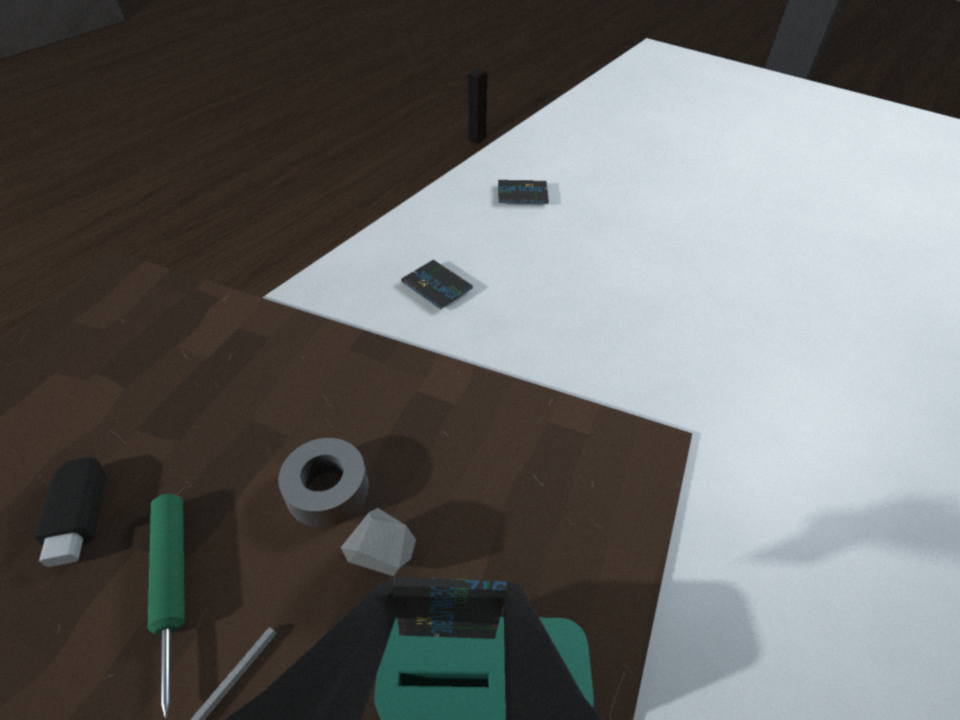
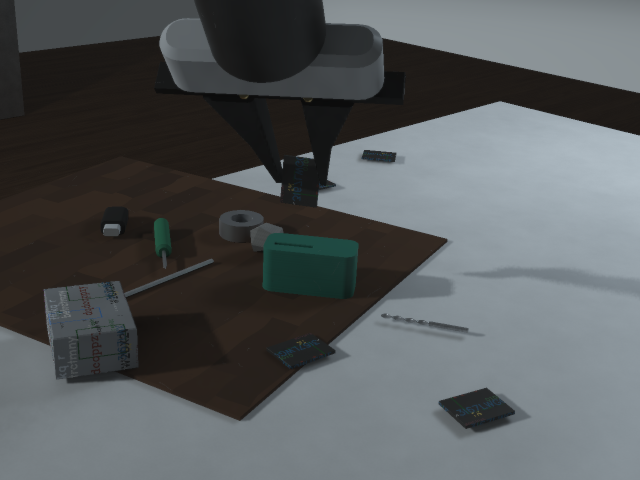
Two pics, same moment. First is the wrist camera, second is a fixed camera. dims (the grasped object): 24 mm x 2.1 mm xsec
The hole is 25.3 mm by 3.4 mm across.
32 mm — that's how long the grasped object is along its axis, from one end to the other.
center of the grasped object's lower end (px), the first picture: [447, 633]
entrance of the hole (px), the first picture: [443, 679]
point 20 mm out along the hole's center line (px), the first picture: [441, 657]
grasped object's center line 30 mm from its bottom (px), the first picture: [450, 587]
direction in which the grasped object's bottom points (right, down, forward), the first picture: [-0.06, 0.67, 0.74]
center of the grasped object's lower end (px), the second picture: [298, 204]
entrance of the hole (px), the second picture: [293, 244]
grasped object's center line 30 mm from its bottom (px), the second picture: [302, 160]
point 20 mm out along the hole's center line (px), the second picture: [294, 216]
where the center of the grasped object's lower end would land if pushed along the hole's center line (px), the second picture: [296, 242]
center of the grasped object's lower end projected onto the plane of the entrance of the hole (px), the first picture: [450, 664]
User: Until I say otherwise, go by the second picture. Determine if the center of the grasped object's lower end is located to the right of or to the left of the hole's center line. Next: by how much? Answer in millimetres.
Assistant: right, 2 mm
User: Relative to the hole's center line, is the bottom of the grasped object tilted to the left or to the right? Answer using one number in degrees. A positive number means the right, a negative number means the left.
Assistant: -3
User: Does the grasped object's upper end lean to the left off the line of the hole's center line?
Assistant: no
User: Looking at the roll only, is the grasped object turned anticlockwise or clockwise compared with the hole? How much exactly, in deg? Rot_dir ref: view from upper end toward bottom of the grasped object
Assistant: 0°
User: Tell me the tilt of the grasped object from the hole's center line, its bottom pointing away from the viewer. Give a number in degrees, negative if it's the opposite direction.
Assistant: 1
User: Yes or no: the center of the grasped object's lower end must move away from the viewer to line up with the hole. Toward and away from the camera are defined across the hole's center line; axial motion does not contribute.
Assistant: no
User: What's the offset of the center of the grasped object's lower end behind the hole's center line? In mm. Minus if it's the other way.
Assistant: 4
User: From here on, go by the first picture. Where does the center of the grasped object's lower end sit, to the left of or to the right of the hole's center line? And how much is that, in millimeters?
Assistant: right, 2 mm
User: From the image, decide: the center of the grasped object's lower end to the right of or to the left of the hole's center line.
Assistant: right
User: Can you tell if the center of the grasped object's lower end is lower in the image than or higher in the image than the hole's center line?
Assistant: higher
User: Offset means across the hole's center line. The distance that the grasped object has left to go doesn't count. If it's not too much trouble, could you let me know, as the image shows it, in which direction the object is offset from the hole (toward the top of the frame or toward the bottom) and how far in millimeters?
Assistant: Toward the top of the frame, 4 mm
